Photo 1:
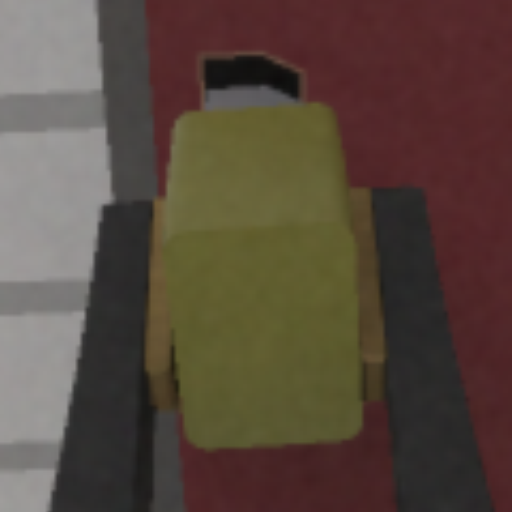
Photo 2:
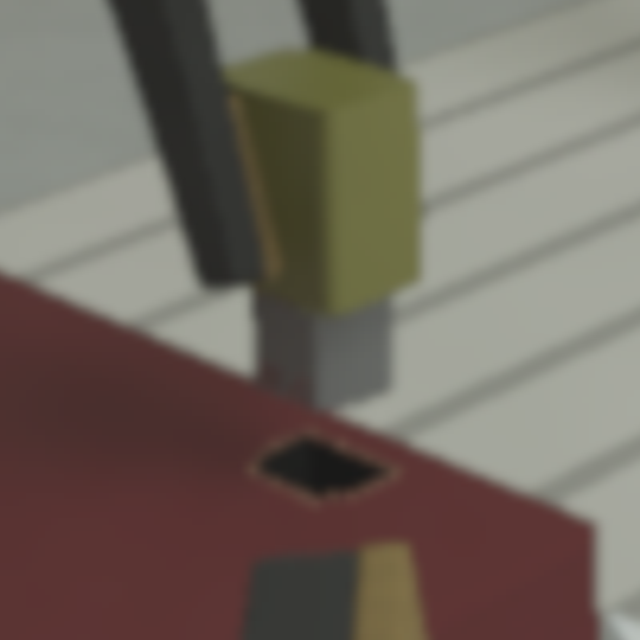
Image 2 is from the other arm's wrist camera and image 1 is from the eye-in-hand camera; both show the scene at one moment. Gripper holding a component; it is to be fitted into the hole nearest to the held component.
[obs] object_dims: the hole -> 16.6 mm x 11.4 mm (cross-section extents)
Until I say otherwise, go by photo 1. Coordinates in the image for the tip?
[260, 151]
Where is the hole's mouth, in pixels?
[253, 120]
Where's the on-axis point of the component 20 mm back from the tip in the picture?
[262, 236]
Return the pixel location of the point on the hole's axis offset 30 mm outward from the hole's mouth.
[273, 239]
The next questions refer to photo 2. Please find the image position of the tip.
[316, 386]
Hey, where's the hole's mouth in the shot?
[318, 468]
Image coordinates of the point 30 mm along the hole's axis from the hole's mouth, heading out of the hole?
[299, 243]
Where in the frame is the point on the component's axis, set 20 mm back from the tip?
[312, 230]
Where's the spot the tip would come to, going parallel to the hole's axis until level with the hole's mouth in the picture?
[323, 471]
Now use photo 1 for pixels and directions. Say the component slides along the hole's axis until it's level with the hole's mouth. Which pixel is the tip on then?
[253, 111]
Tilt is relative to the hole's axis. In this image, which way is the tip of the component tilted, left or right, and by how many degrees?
Right, 3.3 degrees
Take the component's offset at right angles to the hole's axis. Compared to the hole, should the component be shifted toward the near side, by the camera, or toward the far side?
Toward the far side, 1 mm.
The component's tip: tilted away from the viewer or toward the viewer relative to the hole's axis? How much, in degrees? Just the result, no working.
away, 0.6 degrees
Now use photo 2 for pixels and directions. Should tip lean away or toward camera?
away
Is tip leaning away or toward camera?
toward
